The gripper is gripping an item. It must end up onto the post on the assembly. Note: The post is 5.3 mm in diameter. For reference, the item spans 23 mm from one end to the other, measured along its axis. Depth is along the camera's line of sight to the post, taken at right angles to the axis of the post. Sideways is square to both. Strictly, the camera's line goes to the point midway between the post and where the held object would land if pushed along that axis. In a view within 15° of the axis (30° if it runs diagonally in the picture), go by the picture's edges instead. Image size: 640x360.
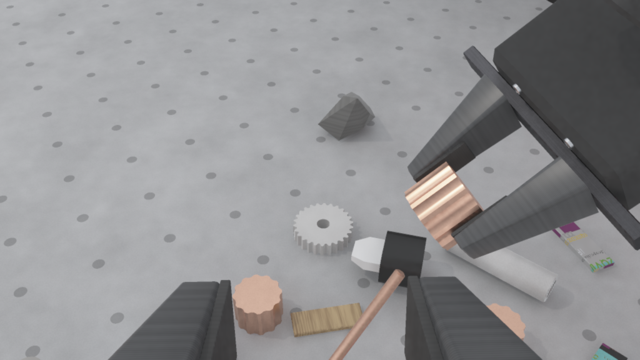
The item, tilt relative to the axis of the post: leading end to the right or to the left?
Left

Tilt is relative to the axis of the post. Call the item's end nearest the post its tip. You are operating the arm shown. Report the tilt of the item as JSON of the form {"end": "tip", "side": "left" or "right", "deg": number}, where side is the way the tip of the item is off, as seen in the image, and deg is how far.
{"end": "tip", "side": "left", "deg": 18}

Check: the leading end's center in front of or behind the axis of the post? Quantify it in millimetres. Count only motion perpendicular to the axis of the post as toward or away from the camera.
0.2 mm behind

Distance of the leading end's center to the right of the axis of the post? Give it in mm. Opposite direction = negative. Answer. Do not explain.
-4.5

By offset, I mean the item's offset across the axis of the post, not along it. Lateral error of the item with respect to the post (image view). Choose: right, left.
Left

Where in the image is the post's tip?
[400, 272]

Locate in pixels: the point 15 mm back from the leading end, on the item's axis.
[453, 201]

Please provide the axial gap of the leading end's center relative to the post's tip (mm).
26.1

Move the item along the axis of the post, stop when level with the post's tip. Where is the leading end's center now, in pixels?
[392, 265]

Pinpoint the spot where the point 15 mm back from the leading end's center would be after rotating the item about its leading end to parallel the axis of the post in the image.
[445, 194]

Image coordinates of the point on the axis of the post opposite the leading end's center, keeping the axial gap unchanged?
[434, 227]
